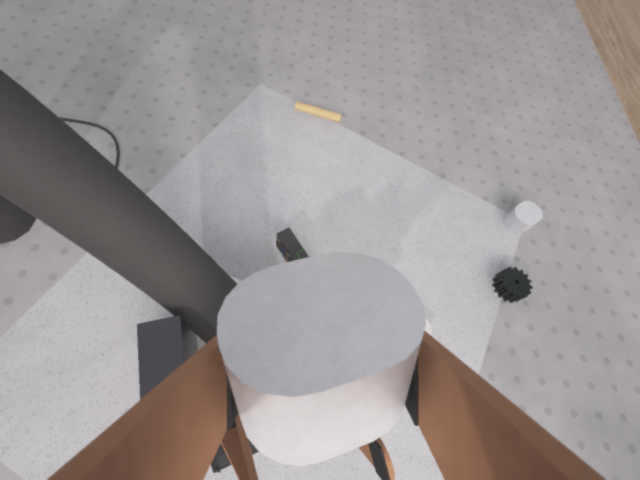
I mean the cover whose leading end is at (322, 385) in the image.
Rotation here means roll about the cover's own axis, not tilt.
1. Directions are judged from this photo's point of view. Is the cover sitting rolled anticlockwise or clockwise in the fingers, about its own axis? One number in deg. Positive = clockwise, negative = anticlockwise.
-19.2
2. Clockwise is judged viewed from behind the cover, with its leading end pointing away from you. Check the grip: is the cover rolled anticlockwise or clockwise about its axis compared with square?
anticlockwise
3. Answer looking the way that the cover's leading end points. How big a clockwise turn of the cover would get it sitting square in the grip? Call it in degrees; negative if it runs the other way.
19.2
